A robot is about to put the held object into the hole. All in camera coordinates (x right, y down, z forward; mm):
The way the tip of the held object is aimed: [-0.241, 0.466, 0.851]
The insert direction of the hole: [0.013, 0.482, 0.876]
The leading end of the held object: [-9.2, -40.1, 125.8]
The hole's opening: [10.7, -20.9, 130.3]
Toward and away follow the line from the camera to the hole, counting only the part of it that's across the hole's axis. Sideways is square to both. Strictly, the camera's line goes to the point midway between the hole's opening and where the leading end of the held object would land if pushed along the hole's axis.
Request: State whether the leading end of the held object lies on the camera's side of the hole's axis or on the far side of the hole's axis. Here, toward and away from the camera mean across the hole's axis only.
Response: far side

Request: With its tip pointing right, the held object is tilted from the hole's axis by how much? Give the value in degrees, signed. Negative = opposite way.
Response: -15

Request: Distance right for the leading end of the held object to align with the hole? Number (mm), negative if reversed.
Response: +19.5
